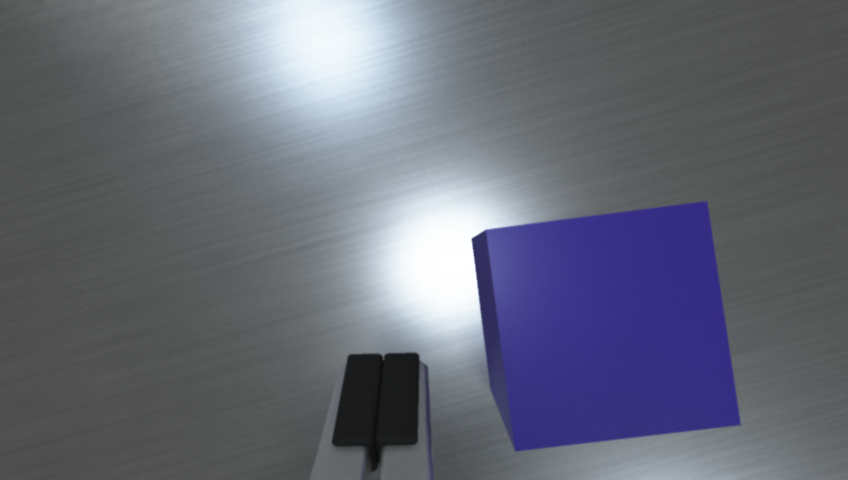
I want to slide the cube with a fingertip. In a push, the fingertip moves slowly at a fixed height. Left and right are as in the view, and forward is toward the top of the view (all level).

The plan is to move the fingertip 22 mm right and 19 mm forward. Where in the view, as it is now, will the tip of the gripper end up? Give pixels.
(507, 262)

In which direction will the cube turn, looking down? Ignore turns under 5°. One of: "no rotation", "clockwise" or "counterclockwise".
clockwise
